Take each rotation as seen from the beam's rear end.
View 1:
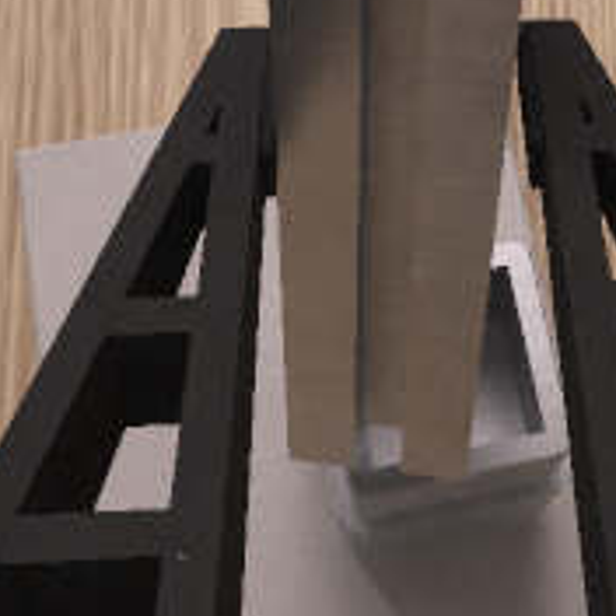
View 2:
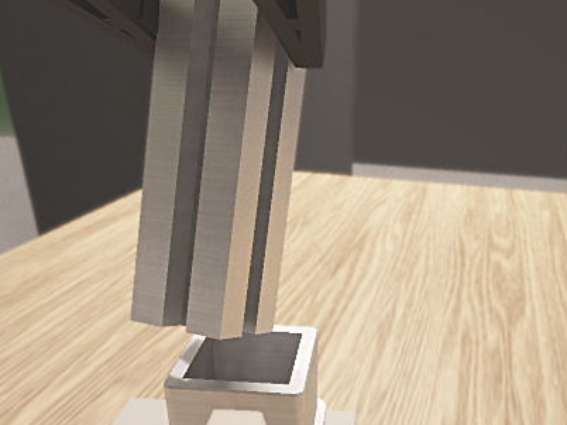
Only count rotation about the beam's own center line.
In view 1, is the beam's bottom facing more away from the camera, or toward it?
away
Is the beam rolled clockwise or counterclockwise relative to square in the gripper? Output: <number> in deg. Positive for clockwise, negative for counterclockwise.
+9
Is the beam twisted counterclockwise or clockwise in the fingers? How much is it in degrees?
clockwise, 9 deg
